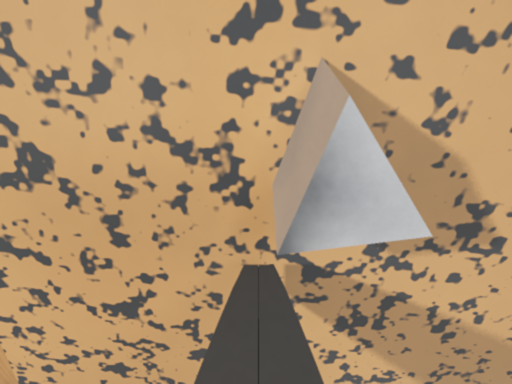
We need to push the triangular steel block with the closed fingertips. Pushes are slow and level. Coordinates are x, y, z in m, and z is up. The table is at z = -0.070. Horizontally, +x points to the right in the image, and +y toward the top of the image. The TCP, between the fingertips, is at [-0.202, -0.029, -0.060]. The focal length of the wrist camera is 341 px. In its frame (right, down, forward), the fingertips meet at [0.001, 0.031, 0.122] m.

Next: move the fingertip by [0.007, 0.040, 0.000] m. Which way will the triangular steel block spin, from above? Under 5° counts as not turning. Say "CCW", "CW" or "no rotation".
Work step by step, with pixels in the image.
The push goes from [259, 277] to [284, 183].
In the image, it goes mostly up.
The center of mass is at [337, 168]. Projected to the push's height, it's at [332, 156].
The push's line passes left of the center of mass.
Pushing up, left of the center of mass, turns it clockwise.
Answer: CW
